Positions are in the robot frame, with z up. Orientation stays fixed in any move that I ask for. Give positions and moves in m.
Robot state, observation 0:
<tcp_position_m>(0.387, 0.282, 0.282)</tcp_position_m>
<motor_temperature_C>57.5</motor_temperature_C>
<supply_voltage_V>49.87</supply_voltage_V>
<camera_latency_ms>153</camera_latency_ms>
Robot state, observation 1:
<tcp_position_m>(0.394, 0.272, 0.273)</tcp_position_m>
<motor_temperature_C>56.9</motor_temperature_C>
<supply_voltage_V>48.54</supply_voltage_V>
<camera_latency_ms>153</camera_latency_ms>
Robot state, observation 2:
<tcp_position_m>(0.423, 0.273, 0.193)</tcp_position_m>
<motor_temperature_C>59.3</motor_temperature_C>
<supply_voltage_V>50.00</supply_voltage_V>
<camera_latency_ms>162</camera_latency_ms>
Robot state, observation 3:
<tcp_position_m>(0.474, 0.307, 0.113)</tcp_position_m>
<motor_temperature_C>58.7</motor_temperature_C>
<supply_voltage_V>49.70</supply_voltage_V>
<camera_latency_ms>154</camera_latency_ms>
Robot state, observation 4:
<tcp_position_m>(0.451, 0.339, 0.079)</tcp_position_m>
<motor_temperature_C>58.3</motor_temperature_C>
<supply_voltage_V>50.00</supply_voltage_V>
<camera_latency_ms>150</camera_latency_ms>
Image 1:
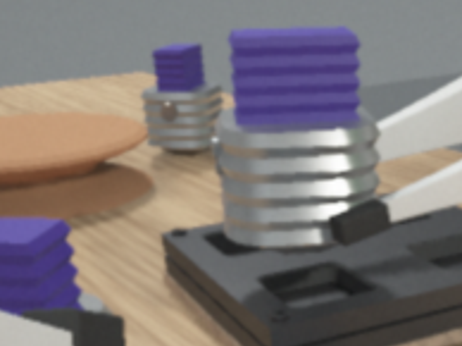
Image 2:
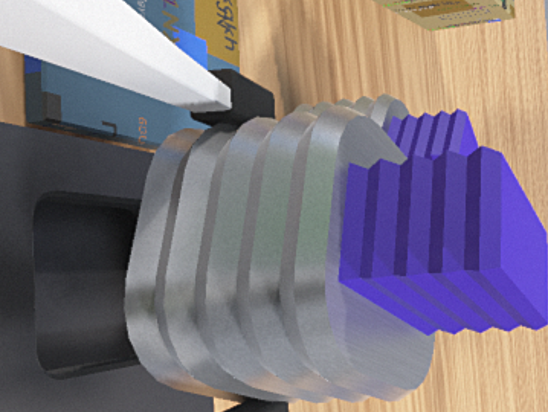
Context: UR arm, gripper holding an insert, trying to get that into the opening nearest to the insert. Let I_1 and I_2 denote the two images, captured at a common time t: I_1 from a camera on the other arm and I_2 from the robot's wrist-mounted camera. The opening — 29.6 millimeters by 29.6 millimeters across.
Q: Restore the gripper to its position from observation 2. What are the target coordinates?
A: (0.423, 0.273, 0.193)
